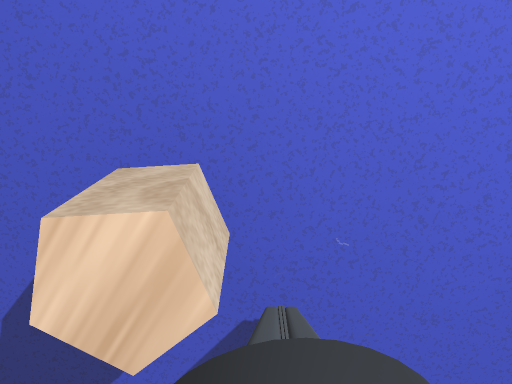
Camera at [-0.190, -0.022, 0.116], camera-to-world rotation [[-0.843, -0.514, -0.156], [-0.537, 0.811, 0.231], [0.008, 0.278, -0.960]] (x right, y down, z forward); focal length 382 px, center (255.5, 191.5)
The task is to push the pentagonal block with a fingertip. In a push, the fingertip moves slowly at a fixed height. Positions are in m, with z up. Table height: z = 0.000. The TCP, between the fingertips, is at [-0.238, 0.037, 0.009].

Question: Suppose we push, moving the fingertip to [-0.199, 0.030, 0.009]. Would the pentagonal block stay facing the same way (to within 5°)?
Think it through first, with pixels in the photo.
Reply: The push goes from [280, 327] to [186, 250].
In the photo, it goes mostly left.
The center of mass is at [146, 247]. Projected to the push's height, it's at [158, 229].
The push's line passes through the center of mass.
Pushing left, through the center of mass, slides it with almost no turn.
Answer: Yes

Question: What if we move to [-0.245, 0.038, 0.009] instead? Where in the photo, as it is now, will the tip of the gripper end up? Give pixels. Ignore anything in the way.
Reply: [295, 339]
